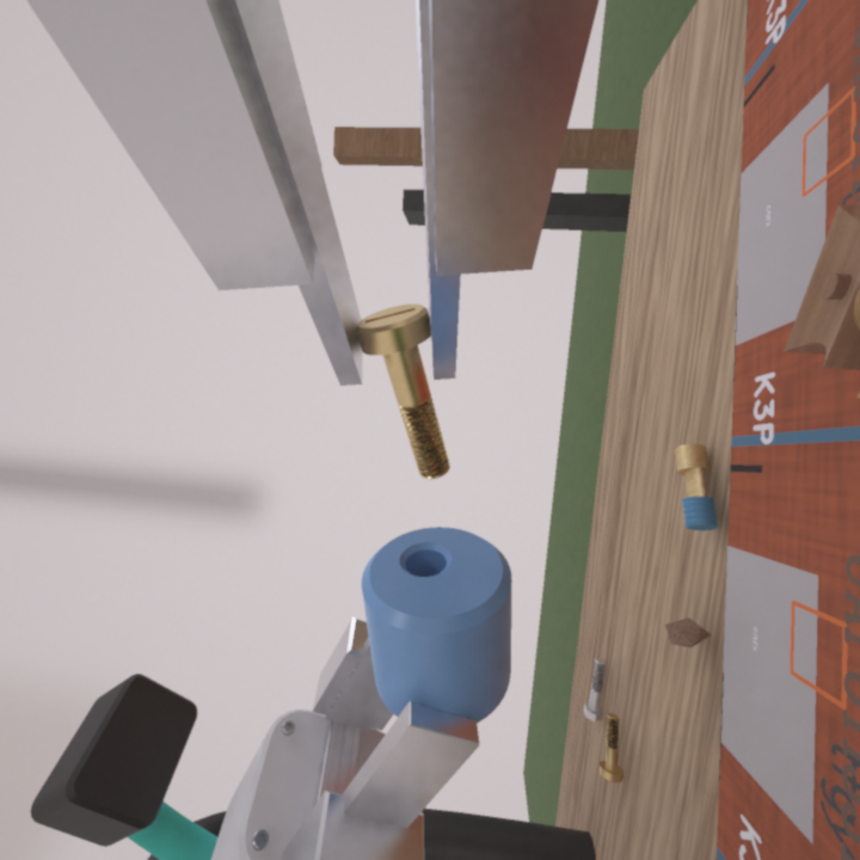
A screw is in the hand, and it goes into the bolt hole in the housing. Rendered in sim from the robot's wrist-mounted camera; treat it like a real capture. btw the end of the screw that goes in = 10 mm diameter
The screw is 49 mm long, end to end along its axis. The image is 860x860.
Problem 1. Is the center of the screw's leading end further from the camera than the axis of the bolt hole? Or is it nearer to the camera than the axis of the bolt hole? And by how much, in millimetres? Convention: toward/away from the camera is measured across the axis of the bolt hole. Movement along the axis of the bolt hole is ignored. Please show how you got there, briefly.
Leading end at (434, 470), bolt hole at (425, 558)
Gap along the axis ≈ 17.0 mm
Pushed straight in, it lands at (437, 517)
Its miss has a component of 40.0 px further from the camera
Scale that way ≈ 2.05 px/mm
Offset = 40.0 / 2.05 = 19.5 mm
So: 19.5 mm further
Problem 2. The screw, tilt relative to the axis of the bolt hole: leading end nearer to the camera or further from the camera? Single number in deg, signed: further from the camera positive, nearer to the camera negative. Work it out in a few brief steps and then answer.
If it were straight, the screw would be seen about 62° from end-on
It's seen about 56° from end-on
Its back end leans 62 - 56 = 6° nearer to the camera, so its leading end points further from the camera
So: 6
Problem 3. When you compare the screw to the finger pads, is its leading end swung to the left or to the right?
right
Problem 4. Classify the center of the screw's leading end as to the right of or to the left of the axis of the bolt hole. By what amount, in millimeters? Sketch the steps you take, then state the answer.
Leading end at (434, 470), bolt hole at (425, 558)
Gap along the axis ≈ 17.0 mm
Pushed straight in, it lands at (437, 517)
Its miss has a component of 15.0 px to the right
Scale that way ≈ 3.36 px/mm
Offset = 15.0 / 3.36 = 4.5 mm
So: 4.5 mm right
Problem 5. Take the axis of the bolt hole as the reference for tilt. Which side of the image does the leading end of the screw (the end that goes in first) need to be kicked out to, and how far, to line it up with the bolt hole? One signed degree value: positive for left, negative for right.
11°
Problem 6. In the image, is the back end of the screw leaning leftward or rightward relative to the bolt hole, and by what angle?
Leftward, 11°
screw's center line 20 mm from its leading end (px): (418, 413)
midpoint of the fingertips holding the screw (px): (397, 352)
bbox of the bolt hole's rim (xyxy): [404, 545, 446, 573]
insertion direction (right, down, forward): [0.06, 0.93, 0.37]
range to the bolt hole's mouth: 12.7 cm
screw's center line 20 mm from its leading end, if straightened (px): (431, 408)
